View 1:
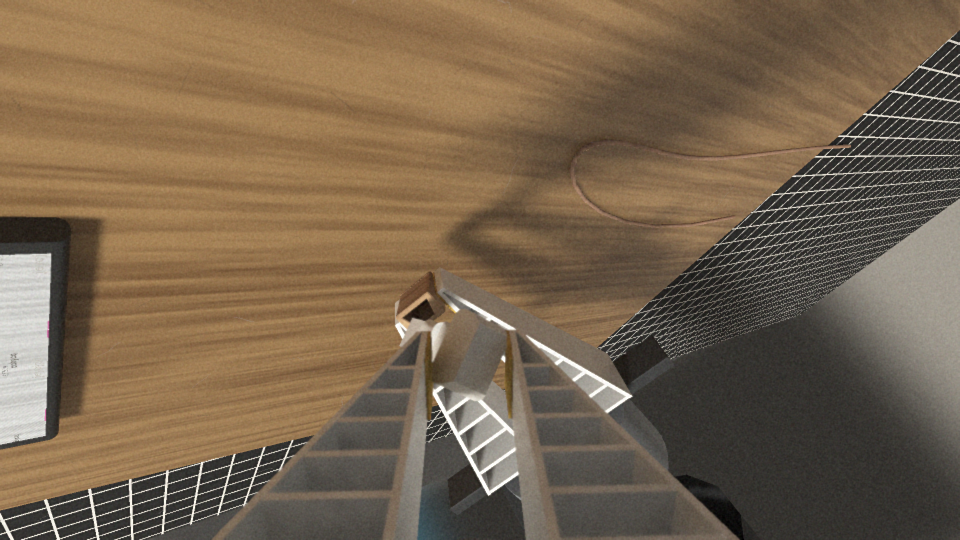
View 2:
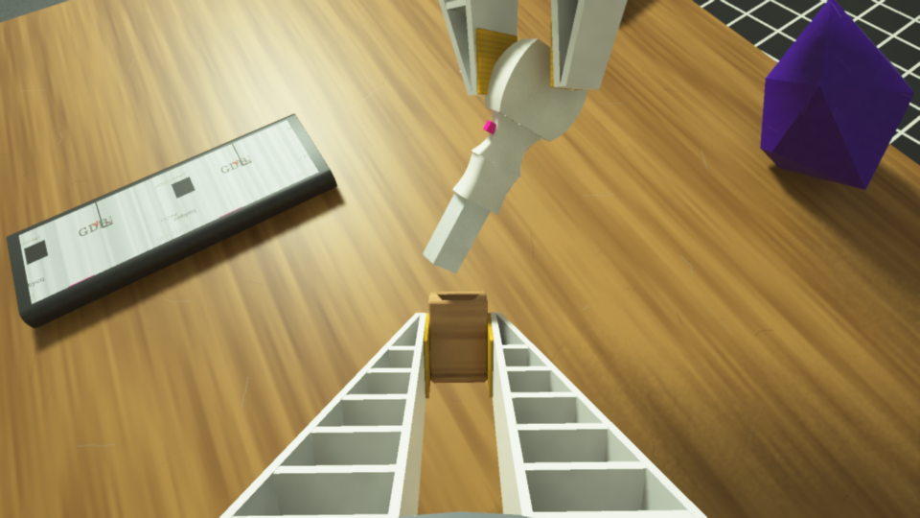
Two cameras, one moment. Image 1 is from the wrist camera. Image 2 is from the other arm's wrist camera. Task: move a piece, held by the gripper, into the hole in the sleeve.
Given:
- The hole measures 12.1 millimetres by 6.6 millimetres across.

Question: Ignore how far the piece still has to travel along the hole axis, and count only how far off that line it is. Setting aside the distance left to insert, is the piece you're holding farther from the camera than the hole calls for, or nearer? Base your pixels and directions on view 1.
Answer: Farther

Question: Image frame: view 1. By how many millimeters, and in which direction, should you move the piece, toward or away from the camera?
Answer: 4.1 mm toward the camera

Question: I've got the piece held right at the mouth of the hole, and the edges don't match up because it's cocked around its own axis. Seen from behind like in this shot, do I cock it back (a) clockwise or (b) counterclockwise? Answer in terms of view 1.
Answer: a

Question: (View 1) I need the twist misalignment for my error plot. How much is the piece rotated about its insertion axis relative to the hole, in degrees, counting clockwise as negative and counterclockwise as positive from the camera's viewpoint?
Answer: 19°

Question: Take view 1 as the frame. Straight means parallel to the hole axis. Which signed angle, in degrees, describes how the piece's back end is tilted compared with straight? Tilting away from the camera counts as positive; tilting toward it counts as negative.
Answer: -23°

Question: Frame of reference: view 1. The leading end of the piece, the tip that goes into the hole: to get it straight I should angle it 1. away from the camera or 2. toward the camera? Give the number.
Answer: 2

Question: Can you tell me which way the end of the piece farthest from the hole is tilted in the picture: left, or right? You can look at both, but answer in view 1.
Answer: Right

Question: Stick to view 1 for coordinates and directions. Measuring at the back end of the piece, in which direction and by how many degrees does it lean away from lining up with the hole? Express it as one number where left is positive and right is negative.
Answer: -18°

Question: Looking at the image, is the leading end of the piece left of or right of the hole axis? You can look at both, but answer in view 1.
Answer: Left

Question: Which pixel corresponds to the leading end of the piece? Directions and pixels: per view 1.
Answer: (412, 334)

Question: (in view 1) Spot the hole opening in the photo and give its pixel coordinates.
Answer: (420, 314)

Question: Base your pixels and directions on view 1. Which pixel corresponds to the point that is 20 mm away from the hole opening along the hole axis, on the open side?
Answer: (417, 339)

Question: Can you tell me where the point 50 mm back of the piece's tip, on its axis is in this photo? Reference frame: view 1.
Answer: (465, 353)

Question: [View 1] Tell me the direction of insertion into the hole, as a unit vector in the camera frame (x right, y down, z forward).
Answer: [-0.04, -0.34, 0.94]

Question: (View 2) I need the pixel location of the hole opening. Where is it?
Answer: (458, 296)

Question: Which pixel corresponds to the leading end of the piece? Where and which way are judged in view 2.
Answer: (441, 265)

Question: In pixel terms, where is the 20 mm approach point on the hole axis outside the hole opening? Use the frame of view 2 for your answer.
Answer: (457, 225)

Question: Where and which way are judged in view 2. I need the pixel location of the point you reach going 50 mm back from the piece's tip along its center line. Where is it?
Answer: (532, 97)

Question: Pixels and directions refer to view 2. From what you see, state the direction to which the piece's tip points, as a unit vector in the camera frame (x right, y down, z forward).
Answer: [-0.47, 0.86, 0.18]

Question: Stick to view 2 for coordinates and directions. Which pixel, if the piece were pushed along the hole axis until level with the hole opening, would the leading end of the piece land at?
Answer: (442, 297)

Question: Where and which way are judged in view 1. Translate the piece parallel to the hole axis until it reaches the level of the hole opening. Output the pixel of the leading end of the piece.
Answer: (414, 324)

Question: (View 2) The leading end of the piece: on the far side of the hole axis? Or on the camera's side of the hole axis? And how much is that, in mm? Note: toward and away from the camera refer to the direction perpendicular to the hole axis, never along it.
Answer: Camera's side, 1.2 mm

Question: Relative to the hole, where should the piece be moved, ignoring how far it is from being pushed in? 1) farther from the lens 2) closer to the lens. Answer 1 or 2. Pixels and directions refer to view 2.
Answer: 1

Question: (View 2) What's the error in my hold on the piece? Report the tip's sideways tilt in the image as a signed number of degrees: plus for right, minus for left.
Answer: -29°

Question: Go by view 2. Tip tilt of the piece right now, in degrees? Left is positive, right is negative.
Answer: +29°
